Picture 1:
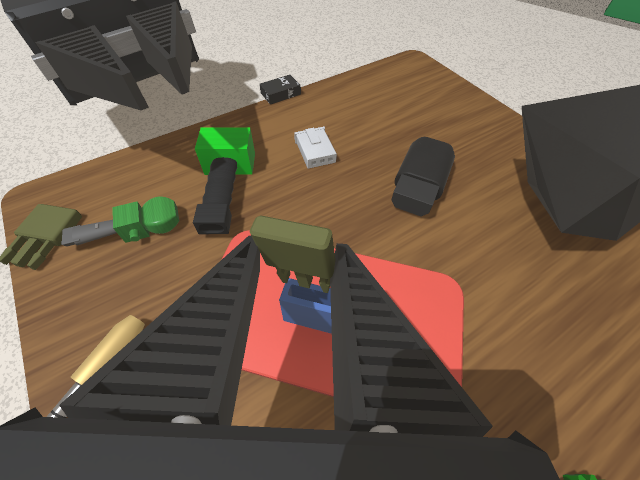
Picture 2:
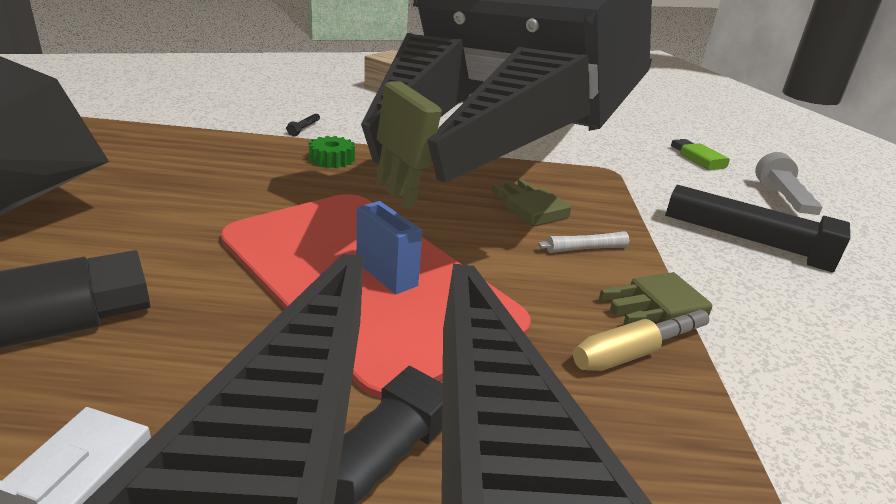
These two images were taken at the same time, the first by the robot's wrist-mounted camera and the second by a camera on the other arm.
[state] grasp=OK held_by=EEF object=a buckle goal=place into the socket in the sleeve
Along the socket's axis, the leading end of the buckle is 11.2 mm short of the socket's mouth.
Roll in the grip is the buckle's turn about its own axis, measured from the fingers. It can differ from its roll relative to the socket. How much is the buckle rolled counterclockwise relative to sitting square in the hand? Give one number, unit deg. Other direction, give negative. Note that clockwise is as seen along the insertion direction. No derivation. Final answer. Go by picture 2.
-14
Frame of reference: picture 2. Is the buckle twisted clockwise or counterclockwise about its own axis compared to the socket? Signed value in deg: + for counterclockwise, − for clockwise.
-2
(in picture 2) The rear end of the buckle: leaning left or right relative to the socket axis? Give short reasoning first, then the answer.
Tip at (395, 194)
30 mm back along its center line: (408, 119)
If it were straight, that would be at (398, 117)
The difference has a component of 9.9 px right
At about 2.87 px/mm, that's 9.9 / 2.87 = 3.4 mm
Its rear end leans asin(3.4 / 30) = 7° that way, so its tip points left
=> Right
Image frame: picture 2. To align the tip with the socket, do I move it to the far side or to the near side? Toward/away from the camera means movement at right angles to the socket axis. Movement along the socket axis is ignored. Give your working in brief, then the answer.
Picture 2: tip at (395, 194), socket at (388, 217)
Picture 1: tip at (306, 282), socket at (313, 295)
Let g be the gap along the axis, d the offset away from picture 2's camera, and s the offset to the right in picture 2
s ≈ 2.0 mm
In picture 2 it looks 8.7 mm out along the axis: 0.88 g + 0.47 d = 8.7
In picture 1 it looks 5.3 mm out along the axis: 0.41 g - 0.72 d - 0.56 s = 5.3
Solving: g = 11.2 mm, d = -2.5 mm
=> Far side
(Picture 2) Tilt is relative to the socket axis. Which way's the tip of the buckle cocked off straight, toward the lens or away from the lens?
Away
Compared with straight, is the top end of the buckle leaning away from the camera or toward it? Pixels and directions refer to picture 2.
Toward
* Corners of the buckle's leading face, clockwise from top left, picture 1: (285, 272), (331, 282), (328, 293), (282, 282)
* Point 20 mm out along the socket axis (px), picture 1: (314, 274)
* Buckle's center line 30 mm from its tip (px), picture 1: (294, 245)
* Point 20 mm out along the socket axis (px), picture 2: (391, 170)
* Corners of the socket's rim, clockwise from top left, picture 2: (366, 207), (378, 204), (412, 227), (400, 231)
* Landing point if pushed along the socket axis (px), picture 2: (393, 220)
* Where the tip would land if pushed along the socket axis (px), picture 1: (306, 294)
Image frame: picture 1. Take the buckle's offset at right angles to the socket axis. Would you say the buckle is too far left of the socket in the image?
Yes
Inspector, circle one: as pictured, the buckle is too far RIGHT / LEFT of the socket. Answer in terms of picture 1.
Left
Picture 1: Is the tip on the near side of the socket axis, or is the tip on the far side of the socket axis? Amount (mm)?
Far side, 0.8 mm
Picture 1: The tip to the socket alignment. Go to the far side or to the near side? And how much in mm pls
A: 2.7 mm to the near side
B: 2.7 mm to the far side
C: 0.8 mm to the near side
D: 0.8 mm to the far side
C
